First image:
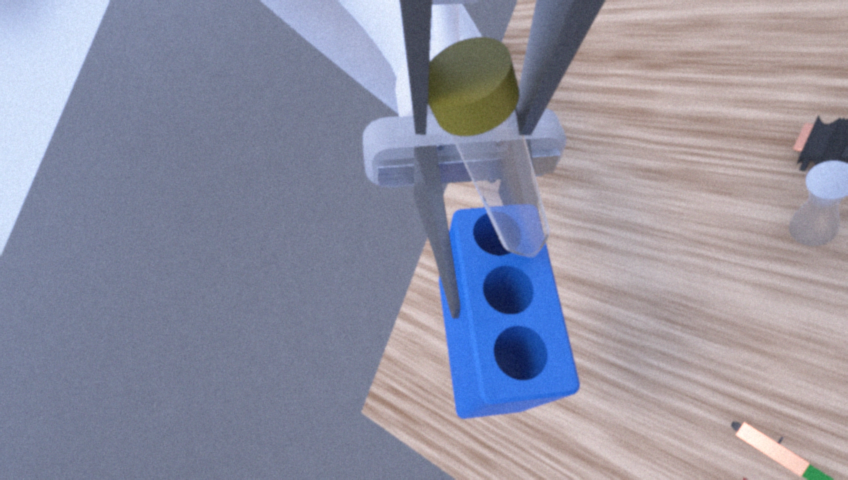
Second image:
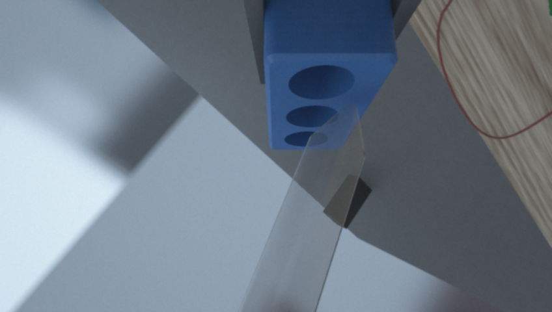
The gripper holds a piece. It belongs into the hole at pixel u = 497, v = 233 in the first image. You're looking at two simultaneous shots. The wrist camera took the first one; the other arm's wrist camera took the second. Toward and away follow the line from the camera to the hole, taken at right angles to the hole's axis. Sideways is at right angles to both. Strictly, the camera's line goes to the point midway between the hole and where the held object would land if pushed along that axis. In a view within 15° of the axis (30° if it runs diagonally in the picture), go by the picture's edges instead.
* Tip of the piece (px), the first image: (531, 252)
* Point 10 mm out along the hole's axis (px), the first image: (501, 223)
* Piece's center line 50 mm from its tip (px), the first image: (508, 188)
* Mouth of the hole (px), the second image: (321, 84)
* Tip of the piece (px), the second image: (350, 108)
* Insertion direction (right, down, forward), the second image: [0.00, -0.96, 0.30]
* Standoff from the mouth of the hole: 3.4 mm
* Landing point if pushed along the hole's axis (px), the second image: (350, 100)
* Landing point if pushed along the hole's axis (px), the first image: (529, 255)
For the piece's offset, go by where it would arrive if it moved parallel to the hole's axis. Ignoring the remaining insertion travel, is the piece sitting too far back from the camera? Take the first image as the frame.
No.
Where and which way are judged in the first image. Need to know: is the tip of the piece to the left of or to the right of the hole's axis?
Right
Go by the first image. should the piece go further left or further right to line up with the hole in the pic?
further left
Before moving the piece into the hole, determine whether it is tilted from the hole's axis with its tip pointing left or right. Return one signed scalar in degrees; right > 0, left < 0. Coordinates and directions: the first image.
+23
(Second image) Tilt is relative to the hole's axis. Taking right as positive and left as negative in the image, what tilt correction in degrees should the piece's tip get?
-20°
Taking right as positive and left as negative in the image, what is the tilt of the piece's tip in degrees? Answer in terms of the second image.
20°
